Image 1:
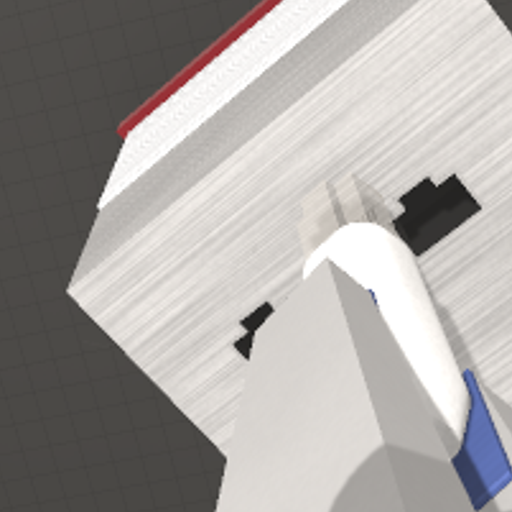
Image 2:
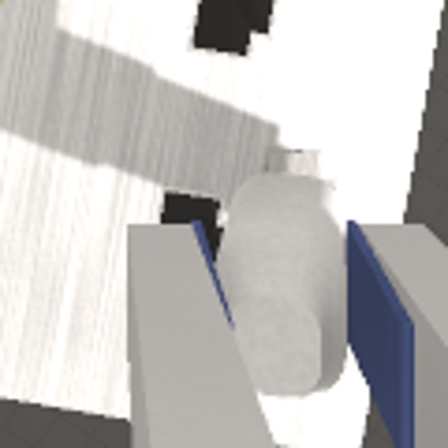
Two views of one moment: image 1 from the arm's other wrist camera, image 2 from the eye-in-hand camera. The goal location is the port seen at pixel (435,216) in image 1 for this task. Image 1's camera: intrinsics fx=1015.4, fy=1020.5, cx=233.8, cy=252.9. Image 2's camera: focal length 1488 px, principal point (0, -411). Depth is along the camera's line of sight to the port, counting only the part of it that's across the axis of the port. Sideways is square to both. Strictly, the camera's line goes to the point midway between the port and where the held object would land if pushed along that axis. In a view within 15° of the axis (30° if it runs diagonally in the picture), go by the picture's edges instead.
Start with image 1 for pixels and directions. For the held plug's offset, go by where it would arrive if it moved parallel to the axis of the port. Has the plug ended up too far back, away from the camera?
No
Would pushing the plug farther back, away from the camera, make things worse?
No
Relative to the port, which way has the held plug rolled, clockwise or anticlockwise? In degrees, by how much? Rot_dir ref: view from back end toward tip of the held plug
10° anticlockwise
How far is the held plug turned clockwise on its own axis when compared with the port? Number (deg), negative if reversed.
-10
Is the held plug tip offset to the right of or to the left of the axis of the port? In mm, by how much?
12.7 mm left
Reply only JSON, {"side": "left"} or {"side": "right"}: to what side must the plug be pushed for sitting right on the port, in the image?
{"side": "right"}
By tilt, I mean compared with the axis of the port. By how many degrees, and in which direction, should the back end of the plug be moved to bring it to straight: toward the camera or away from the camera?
15°, toward the camera
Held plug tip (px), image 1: (338, 208)
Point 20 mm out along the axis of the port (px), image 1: (462, 262)
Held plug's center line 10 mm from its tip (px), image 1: (350, 246)
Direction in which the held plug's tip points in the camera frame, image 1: [-0.09, -0.56, 0.82]
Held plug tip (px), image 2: (294, 195)
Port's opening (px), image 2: (184, 241)
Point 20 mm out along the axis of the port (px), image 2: (205, 321)
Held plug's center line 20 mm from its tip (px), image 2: (287, 246)
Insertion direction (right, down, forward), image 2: [0.01, -0.03, 1.00]
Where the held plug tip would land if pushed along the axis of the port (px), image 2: (287, 181)
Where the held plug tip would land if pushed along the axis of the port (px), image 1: (335, 200)
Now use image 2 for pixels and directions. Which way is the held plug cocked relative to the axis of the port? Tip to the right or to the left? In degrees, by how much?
10° right
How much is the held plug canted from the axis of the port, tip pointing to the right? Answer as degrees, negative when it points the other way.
10
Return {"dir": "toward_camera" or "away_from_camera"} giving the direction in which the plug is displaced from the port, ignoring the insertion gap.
{"dir": "toward_camera"}
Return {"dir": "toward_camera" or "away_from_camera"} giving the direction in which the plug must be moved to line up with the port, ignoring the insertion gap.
{"dir": "away_from_camera"}
